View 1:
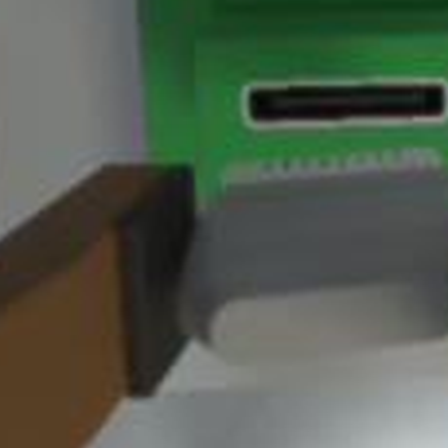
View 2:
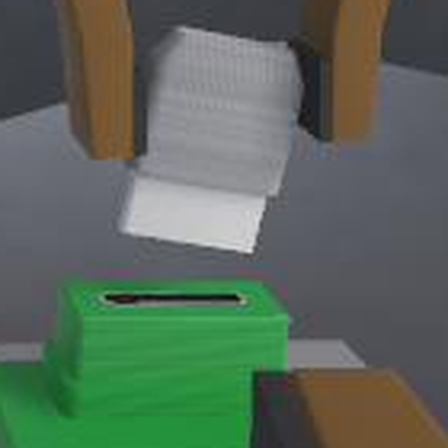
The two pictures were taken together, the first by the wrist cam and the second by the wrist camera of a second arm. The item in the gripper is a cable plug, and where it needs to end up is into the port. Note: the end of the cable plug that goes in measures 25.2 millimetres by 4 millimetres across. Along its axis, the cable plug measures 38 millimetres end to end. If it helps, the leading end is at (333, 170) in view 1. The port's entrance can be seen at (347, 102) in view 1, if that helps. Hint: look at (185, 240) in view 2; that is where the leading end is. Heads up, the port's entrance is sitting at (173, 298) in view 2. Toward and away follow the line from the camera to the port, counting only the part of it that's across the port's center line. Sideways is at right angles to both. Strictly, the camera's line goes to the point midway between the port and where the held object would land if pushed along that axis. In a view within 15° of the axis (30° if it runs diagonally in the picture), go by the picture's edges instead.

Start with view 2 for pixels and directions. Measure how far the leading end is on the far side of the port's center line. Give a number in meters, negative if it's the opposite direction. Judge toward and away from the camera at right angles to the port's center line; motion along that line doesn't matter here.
-0.0043

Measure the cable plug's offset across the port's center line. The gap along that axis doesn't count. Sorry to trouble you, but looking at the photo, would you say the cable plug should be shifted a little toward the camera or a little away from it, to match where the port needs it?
away

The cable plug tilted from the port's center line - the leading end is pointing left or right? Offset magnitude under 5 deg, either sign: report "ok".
left

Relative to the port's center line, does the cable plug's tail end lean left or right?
right

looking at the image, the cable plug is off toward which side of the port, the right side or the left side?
the right side

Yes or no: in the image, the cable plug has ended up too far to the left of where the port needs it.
No

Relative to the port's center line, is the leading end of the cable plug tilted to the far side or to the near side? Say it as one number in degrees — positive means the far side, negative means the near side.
-3

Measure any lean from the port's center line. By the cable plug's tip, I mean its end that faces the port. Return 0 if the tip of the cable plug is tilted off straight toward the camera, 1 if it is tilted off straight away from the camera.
0
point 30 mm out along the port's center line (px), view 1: (310, 190)
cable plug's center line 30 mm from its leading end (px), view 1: (338, 282)
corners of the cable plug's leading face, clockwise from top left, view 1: (225, 163), (436, 145), (437, 176), (226, 195)
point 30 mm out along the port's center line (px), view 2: (187, 142)
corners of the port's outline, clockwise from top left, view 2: (102, 293), (236, 293), (244, 302), (108, 303)
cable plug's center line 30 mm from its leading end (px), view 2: (225, 81)
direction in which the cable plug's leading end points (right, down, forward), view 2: [-0.22, 0.96, 0.16]
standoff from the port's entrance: 0.0129 m
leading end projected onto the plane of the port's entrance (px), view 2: (178, 307)
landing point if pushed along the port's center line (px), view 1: (347, 134)
